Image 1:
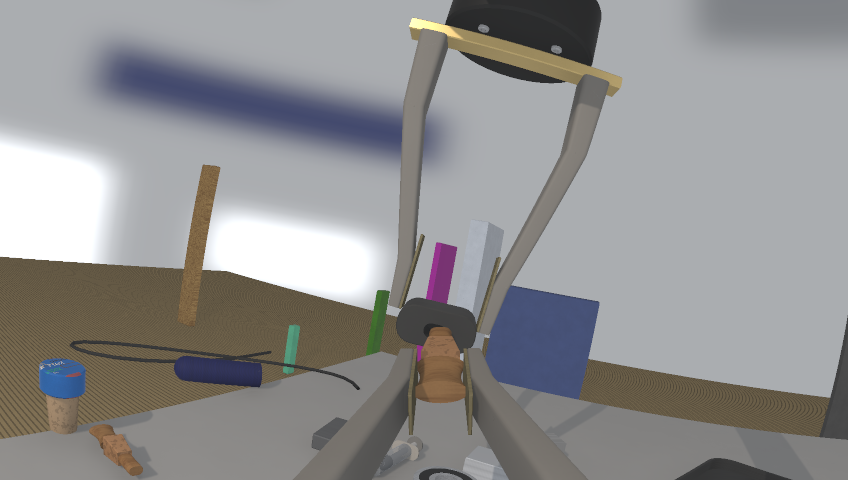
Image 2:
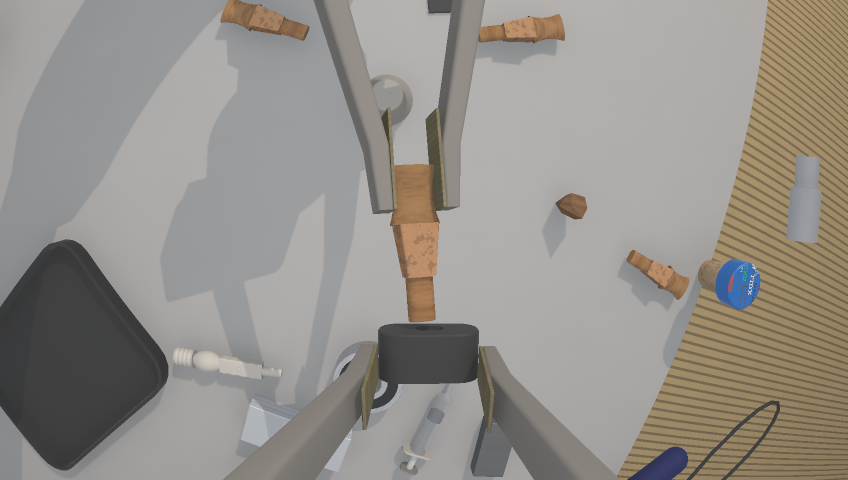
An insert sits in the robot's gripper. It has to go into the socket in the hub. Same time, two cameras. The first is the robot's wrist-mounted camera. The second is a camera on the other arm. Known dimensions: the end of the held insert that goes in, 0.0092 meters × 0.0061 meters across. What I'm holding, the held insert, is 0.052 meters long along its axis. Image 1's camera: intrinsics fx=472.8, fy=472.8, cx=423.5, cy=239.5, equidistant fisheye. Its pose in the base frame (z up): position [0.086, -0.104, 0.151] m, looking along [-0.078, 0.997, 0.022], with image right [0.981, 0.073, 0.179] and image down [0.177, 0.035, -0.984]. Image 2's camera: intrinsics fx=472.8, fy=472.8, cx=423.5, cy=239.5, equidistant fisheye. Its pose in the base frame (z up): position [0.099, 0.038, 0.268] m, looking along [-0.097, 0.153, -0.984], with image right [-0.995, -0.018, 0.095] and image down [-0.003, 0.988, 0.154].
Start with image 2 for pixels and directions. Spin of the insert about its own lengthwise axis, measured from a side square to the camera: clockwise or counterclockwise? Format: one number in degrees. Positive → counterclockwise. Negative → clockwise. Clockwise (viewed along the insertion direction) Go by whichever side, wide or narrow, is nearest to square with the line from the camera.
15
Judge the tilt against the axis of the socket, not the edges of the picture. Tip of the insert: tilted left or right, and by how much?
Right by 5°
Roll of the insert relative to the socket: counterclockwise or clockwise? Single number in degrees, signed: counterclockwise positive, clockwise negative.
13
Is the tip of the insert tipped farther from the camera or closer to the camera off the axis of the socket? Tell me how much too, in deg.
closer, 5°
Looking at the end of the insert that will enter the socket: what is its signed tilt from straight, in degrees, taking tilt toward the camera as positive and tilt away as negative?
5°
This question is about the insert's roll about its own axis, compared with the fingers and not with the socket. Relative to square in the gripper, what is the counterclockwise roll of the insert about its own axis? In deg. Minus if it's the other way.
0
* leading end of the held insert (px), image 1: x=440, y=333
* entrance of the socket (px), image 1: x=434, y=331
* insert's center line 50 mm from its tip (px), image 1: x=440, y=389
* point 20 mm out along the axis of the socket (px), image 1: x=431, y=344
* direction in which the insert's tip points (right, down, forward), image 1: [0.03, -0.16, 0.99]
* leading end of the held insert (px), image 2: x=422, y=320
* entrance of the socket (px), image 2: x=429, y=328
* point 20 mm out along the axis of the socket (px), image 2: x=430, y=269
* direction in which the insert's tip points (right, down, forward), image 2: [0.07, 1.00, -0.03]
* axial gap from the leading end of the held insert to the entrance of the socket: 2.7 mm
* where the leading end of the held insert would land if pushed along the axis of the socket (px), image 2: x=422, y=328
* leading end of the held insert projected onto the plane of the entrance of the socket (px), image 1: x=440, y=331
